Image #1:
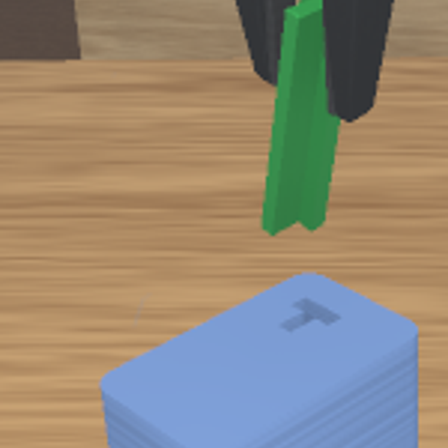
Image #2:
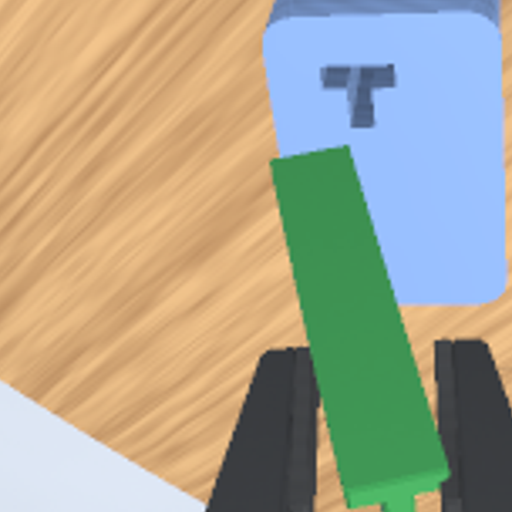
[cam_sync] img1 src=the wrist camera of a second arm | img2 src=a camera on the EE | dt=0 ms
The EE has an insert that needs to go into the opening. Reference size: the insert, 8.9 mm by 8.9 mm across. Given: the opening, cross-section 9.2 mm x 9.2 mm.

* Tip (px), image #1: (286,222)
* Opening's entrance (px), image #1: (304,317)
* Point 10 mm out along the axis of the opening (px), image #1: (301,266)
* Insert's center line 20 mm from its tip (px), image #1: (298,128)
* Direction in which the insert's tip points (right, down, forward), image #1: [-0.12, 0.73, 0.67]
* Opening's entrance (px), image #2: (359,97)
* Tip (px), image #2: (313,180)
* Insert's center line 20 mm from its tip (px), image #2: (346,310)
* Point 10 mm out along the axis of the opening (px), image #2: (352,145)
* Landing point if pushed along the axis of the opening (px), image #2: (330,95)
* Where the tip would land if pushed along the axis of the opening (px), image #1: (290,309)
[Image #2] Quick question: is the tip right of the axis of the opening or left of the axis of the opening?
Left
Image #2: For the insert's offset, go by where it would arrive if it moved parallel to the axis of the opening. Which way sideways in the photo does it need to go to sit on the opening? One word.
right
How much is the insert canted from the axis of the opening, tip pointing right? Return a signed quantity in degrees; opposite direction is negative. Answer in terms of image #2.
-17
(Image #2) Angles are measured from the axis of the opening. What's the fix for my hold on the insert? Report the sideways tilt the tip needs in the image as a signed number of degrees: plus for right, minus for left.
17°
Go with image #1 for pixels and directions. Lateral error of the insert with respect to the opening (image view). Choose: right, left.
Left
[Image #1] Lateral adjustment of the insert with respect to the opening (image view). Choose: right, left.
Right
